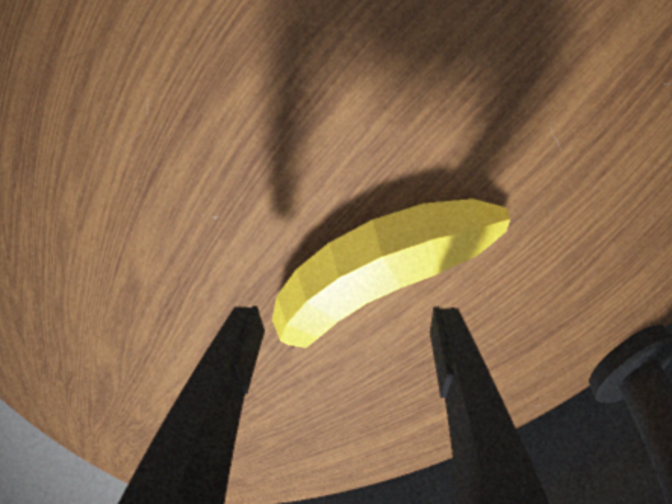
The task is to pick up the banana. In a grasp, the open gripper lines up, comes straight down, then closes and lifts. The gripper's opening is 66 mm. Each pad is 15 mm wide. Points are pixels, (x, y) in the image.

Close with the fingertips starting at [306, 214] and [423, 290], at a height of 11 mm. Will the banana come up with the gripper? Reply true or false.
true
